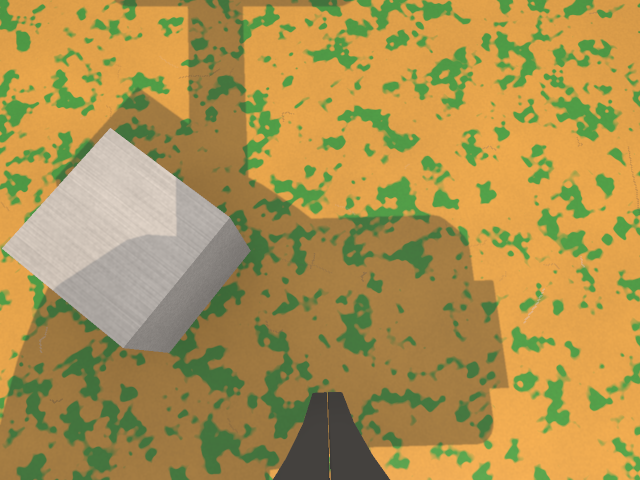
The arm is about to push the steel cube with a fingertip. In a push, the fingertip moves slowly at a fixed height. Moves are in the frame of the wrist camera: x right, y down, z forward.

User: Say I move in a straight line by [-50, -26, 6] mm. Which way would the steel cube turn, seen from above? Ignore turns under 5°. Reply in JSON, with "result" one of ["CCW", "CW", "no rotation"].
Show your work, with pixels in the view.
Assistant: The push goes from [327, 402] to [123, 290].
In the view, it goes mostly left.
The center of mass is at [142, 249]. Projected to the push's height, it's at [146, 252].
The push's line passes below the center of mass.
Pushing left, below the center of mass, turns it clockwise.
Answer: {"result": "CW"}

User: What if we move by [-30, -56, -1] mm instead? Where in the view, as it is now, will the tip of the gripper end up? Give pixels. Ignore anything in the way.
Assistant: [196, 160]

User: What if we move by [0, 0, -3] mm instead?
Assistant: [327, 406]

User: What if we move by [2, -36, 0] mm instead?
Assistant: [338, 249]

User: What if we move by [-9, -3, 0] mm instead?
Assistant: [288, 390]
